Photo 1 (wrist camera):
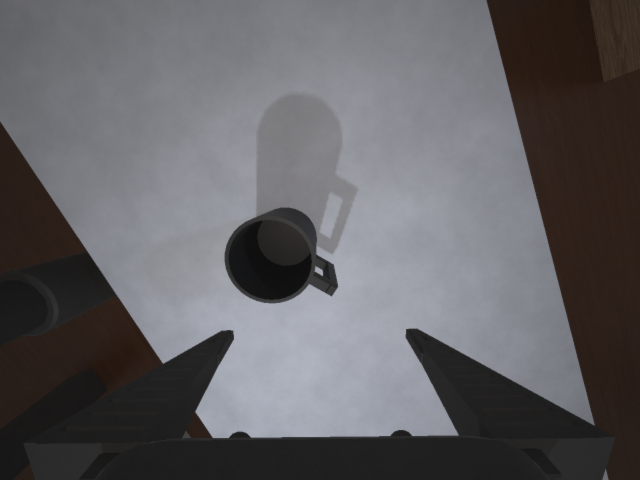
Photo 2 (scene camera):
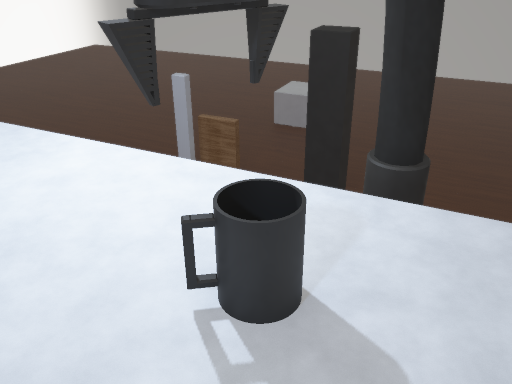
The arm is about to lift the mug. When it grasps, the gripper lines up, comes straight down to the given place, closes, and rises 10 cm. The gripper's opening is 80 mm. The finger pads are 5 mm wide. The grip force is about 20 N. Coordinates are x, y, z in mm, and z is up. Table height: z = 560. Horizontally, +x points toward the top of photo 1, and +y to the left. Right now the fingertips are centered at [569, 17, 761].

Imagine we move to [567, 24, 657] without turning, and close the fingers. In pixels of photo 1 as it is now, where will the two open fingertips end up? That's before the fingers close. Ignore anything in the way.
[267, 267] and [356, 266]

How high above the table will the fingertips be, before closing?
97 mm

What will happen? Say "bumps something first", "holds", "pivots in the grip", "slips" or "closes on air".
holds

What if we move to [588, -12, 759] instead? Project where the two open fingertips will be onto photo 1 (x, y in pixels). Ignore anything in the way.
[296, 295] and [470, 294]

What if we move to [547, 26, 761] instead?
[219, 374] and [384, 373]

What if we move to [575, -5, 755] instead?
[283, 317] and [448, 316]

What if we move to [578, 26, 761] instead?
[213, 317] and [388, 316]

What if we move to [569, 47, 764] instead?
[164, 339] and [341, 337]

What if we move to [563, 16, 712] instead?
[261, 300] and [380, 299]

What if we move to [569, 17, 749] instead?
[241, 321] and [397, 320]

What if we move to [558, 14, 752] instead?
[246, 343] and [403, 342]
